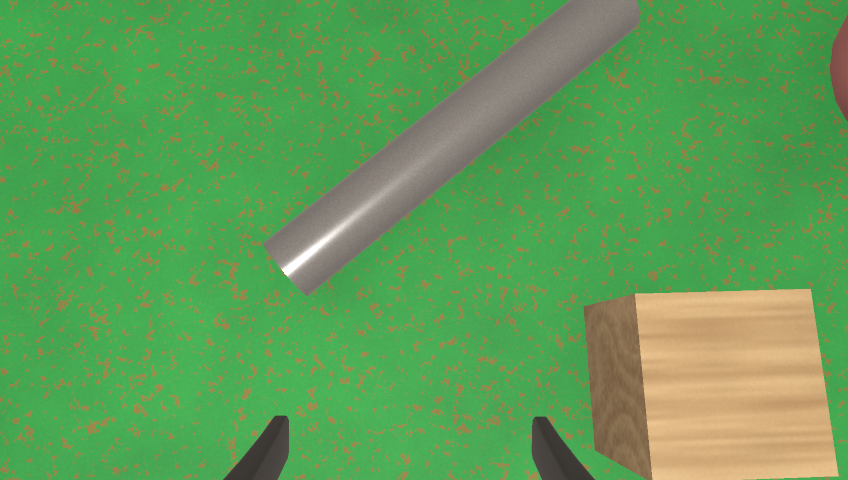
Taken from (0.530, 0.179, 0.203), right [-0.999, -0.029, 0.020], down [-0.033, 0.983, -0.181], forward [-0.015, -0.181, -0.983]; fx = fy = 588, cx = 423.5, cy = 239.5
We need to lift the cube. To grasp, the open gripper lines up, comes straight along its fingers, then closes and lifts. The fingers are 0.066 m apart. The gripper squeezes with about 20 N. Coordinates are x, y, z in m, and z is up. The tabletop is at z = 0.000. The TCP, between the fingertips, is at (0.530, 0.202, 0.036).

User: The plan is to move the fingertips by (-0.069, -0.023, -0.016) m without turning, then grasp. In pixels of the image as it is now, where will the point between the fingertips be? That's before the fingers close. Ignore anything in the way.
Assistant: (636, 356)

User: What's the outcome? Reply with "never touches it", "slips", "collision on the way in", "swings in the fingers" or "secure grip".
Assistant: collision on the way in
